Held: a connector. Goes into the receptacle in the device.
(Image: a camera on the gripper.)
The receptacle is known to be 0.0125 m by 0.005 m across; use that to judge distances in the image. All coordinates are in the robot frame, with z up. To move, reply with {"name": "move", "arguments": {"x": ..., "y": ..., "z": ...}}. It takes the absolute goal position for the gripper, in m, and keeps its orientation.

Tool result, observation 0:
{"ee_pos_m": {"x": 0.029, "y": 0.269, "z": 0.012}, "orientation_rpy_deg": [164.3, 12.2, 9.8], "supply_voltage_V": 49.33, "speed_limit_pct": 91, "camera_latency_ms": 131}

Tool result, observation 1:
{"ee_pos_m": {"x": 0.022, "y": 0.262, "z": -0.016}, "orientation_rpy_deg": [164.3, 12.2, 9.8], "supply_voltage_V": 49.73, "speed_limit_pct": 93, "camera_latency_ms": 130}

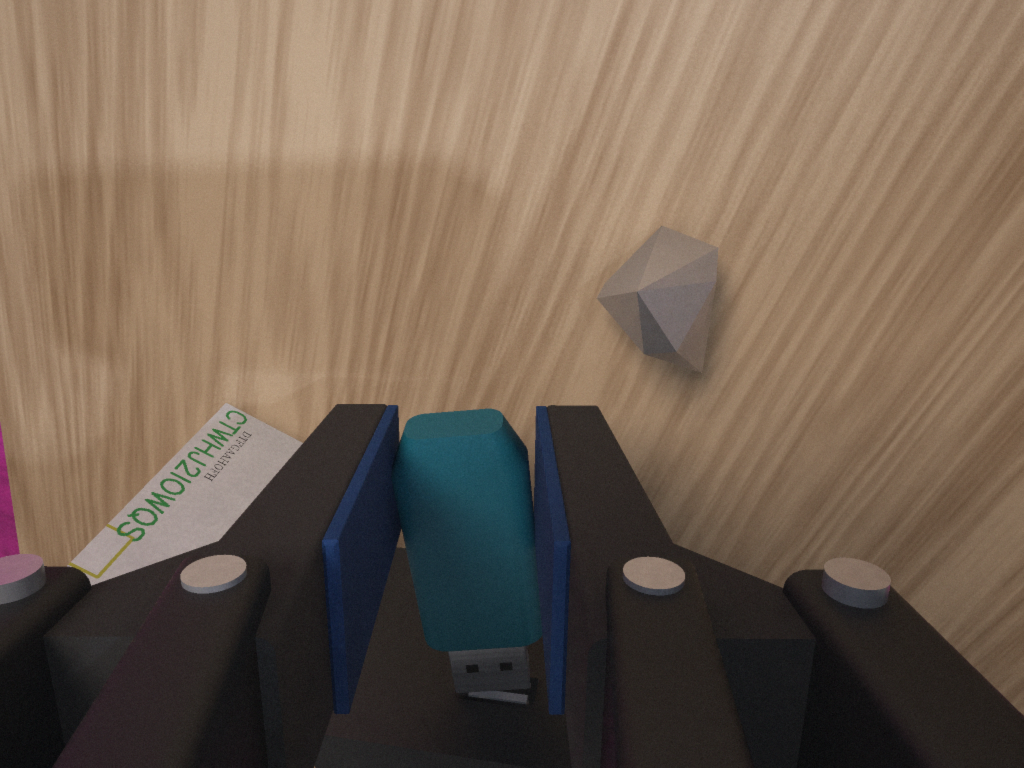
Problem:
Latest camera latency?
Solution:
130 ms
